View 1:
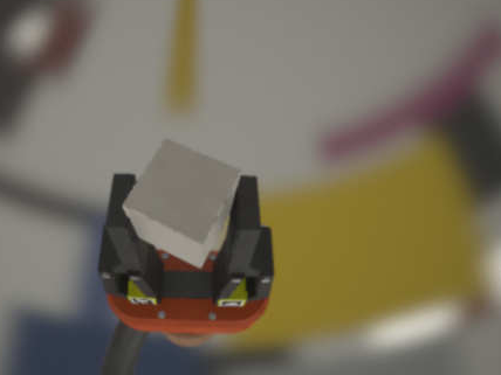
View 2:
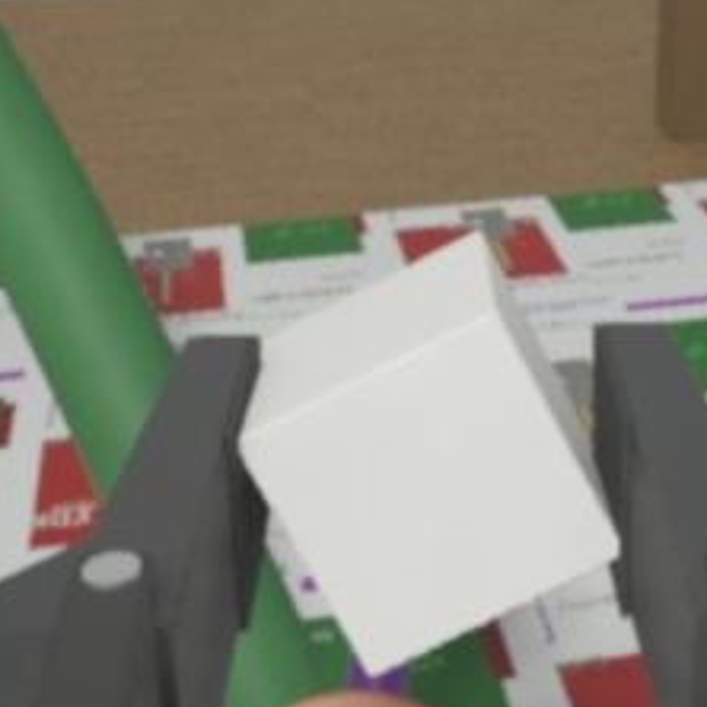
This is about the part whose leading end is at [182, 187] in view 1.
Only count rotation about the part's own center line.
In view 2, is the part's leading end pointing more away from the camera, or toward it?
away
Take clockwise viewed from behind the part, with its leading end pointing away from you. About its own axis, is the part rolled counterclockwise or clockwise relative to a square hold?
counterclockwise
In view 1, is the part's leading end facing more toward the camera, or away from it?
toward
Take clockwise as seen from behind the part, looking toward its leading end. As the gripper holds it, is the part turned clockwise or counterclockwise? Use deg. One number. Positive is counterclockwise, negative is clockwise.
26
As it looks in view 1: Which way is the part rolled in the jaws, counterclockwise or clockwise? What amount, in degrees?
26 degrees clockwise
